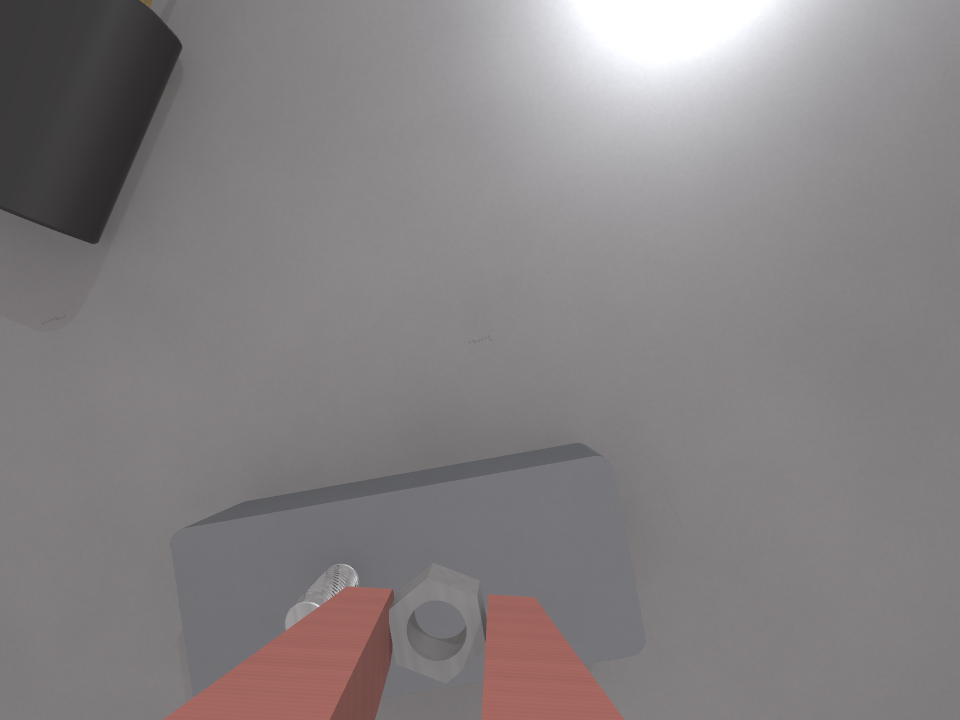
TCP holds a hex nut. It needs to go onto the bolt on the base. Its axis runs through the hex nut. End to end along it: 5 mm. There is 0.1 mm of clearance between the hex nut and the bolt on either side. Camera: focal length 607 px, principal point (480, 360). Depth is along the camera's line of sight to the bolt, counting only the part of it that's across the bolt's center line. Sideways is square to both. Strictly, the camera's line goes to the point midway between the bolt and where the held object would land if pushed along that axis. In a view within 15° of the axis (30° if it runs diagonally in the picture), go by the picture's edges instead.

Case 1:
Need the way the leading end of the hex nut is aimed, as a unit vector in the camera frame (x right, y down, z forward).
[0.05, 0.01, 1.00]

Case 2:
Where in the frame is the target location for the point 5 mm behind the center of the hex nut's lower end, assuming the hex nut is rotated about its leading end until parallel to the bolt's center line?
(437, 628)

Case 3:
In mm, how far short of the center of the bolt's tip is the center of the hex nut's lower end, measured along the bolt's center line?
9.4 mm

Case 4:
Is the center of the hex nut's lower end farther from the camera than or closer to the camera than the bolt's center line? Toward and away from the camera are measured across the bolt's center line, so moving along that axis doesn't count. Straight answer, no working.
closer

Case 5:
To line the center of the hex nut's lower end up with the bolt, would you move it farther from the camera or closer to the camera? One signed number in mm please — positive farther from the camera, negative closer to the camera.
13.7

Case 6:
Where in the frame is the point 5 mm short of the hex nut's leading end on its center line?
(436, 630)

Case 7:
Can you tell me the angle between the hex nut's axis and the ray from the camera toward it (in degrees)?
23°

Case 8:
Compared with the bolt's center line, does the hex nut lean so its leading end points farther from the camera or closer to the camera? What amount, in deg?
closer, 3°

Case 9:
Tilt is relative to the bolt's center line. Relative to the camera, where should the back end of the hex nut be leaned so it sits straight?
Toward the camera

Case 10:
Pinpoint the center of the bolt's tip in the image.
(306, 624)

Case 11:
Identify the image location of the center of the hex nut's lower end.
(442, 610)
